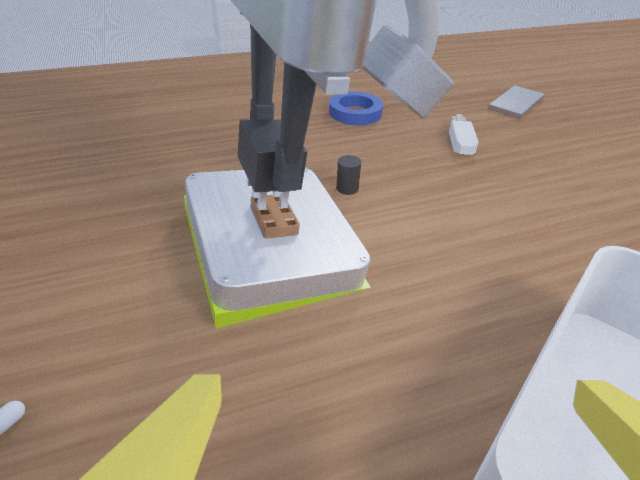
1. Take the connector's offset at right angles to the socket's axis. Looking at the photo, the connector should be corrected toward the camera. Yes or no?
No
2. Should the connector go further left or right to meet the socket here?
right
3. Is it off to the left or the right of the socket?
left
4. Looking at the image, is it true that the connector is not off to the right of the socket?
Yes
